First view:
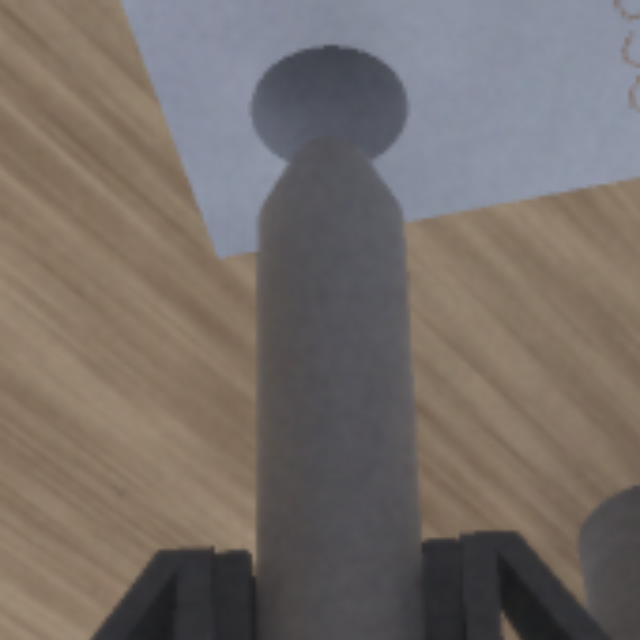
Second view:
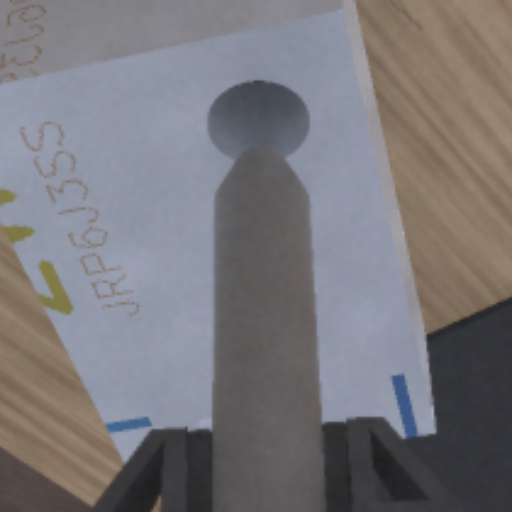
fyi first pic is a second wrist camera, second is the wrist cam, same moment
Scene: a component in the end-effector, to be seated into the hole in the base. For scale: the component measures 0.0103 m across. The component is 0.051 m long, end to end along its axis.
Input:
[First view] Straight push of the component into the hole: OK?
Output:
Yes. It's lined up and straight, so push it straight in.

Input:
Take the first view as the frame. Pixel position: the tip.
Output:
(329, 167)

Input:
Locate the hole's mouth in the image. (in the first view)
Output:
(329, 110)

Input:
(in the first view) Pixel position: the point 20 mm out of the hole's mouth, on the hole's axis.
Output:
(335, 304)

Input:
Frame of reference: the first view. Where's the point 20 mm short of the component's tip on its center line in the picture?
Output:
(334, 371)

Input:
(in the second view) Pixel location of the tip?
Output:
(260, 166)

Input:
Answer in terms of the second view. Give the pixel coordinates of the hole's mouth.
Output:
(258, 123)

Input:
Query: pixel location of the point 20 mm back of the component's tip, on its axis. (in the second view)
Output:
(264, 299)

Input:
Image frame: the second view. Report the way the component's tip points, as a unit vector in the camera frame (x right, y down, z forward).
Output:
[-0.01, -0.81, 0.59]

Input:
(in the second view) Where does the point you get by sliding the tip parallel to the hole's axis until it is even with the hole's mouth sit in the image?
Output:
(259, 126)

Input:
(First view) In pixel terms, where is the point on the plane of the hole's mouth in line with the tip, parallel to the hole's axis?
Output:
(327, 106)

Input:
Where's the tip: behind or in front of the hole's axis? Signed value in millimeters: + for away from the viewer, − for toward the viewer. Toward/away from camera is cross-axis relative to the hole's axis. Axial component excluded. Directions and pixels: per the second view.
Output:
0
